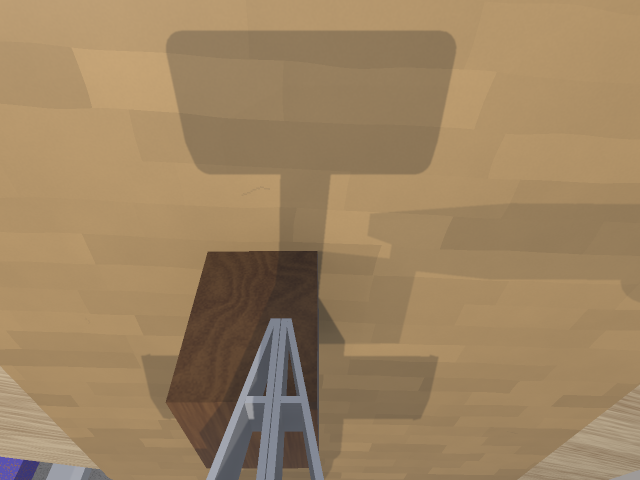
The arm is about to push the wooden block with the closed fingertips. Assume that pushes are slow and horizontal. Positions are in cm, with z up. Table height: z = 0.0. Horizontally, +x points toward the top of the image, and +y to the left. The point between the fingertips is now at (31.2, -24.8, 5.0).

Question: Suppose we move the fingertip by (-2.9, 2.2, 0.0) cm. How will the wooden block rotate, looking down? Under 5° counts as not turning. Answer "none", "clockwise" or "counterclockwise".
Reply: counterclockwise
